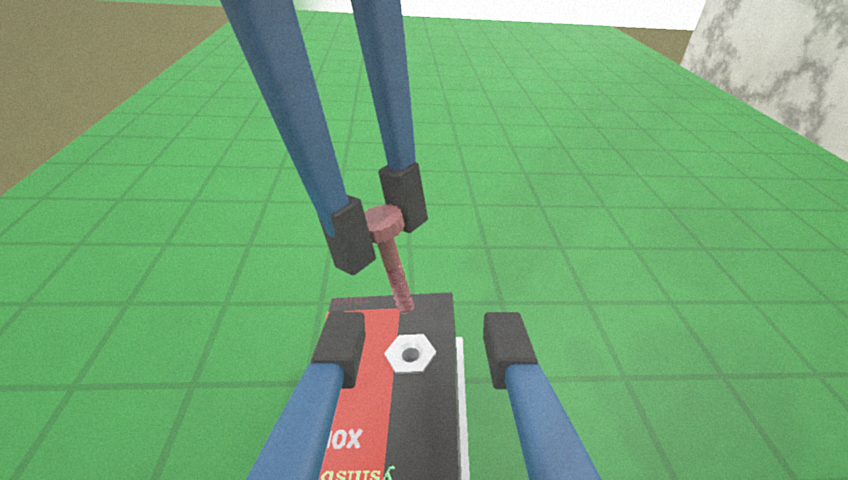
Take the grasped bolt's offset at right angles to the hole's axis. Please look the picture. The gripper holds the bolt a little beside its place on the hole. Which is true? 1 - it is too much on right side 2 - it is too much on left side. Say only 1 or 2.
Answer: 1
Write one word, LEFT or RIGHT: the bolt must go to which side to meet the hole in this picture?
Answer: LEFT
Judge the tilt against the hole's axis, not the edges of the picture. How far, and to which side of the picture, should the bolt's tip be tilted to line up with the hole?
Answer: 5° to the left
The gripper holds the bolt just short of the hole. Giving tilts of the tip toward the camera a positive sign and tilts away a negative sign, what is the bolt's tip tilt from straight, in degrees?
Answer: +2°
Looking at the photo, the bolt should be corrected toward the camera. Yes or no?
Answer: Yes
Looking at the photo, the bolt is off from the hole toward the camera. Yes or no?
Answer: No
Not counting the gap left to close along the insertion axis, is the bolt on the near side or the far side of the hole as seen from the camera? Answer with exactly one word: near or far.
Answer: far
